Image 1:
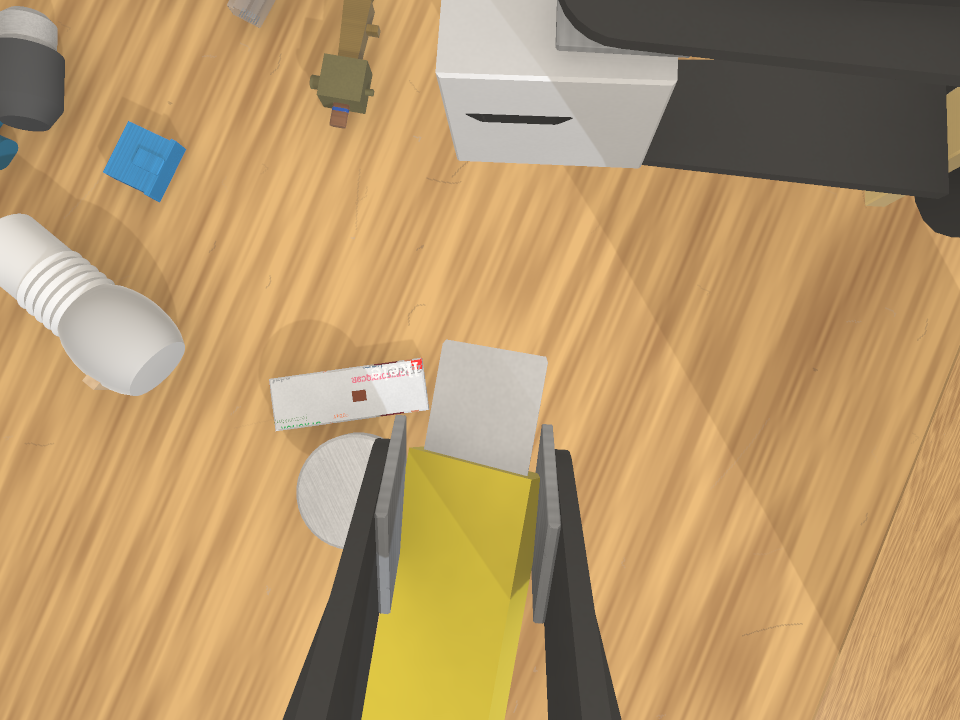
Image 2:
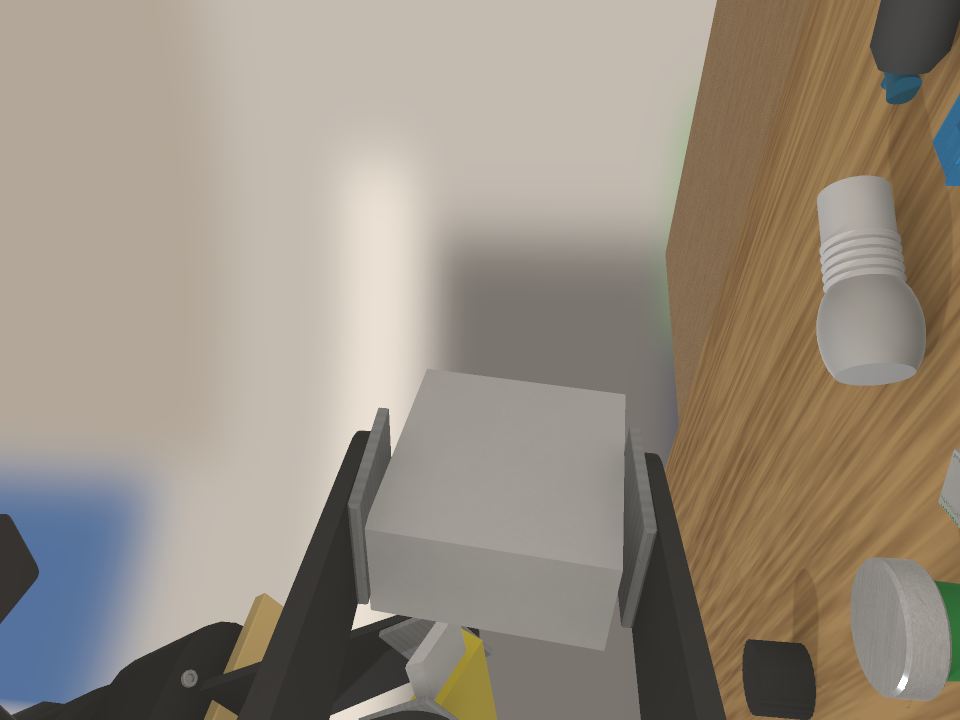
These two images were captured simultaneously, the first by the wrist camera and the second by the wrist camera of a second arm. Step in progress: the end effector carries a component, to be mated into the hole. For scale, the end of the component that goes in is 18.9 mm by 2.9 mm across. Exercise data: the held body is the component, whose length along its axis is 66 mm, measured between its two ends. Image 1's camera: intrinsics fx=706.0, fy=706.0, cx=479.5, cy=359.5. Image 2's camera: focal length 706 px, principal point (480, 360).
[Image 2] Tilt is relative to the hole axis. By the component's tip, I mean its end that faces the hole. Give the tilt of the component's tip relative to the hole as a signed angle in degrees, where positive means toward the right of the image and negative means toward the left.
-7°
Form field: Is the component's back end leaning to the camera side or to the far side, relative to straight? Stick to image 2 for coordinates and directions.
The back end leans 5° to the far side.
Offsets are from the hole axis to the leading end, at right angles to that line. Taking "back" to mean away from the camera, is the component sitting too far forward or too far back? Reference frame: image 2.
too far back
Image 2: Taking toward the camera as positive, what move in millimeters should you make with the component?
2.4 mm
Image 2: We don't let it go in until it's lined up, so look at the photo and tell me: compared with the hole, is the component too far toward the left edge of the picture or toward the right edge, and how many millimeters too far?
Toward the left edge, 10.5 mm
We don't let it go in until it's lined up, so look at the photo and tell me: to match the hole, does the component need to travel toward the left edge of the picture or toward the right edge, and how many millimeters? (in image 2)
Toward the right edge, 10.5 mm
